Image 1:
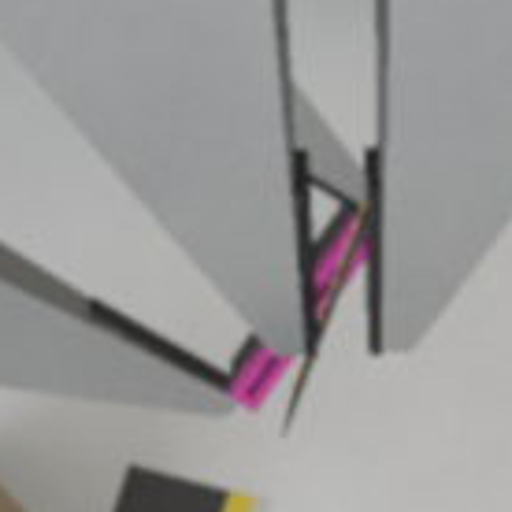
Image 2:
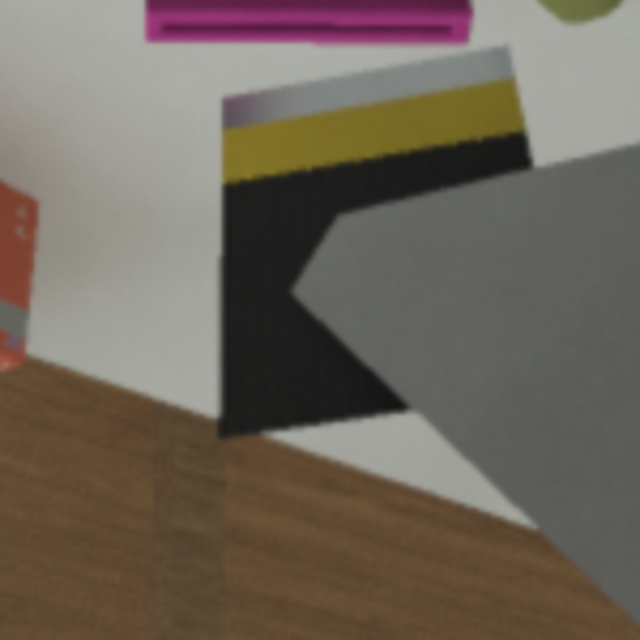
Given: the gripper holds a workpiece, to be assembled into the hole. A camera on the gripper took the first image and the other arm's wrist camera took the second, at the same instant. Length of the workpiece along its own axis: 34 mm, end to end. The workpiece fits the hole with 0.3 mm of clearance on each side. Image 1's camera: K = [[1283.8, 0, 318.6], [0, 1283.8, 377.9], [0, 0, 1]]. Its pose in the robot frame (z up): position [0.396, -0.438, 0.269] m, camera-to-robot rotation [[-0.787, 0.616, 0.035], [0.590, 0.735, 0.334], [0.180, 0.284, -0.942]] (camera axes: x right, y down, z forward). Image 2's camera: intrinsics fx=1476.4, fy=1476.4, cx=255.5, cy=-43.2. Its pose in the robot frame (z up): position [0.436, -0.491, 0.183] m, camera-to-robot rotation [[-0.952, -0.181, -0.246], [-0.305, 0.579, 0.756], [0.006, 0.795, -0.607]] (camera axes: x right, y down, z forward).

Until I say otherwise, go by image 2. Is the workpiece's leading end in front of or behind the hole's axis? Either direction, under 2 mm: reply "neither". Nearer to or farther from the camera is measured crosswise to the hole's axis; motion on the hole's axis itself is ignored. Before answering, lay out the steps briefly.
Leading end at (364, 73), hole at (308, 30)
Gap along the axis ≈ 4.9 mm
Pushed straight in, it lands at (361, 31)
Its miss has a component of 4.1 px away from the viewer
Scale that way ≈ 7.61 px/mm
Offset = 4.1 / 7.61 = 0.5 mm
Answer: neither

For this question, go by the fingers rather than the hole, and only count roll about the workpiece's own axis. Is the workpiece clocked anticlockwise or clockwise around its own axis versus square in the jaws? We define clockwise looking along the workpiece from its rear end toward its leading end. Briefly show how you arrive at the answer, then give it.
Across its leading end, its midline runs from (230, 97) to (501, 47)
Square in the fingers, that would run from (253, 132) to (482, 9)
So it's rolled about 23° clockwise
Answer: Clockwise

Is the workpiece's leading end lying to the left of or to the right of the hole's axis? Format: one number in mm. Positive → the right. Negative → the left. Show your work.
Leading end at (364, 73), hole at (308, 30)
Gap along the axis ≈ 4.9 mm
Pushed straight in, it lands at (361, 31)
Its miss has a component of 52.7 px to the right
Scale that way ≈ 11.27 px/mm
Offset = 52.7 / 11.27 = 4.7 mm
Answer: 4.7

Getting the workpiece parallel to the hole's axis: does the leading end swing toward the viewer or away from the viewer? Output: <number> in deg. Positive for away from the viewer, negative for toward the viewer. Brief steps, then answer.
Leading end at (364, 73)
30 mm back along its center line: (391, 365)
If it were straight, that would be at (386, 388)
The difference has a component of 21.2 px toward the viewer
At about 7.16 px/mm, that's 21.2 / 7.16 = 3.0 mm
Its rear end leans asin(3.0 / 30) = 6° that way, so its leading end points away from the viewer
Answer: -6

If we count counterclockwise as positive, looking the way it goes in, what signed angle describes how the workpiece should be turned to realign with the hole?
-15°
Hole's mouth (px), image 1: (305, 316)
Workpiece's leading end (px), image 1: (329, 293)
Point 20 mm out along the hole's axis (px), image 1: (314, 345)
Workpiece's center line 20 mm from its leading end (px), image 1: (328, 308)
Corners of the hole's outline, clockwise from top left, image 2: (164, 25), (452, 27), (451, 35), (164, 33)
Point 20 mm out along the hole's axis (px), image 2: (315, 216)
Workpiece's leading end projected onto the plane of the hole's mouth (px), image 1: (327, 287)

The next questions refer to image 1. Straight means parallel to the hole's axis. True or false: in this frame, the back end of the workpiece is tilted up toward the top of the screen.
True
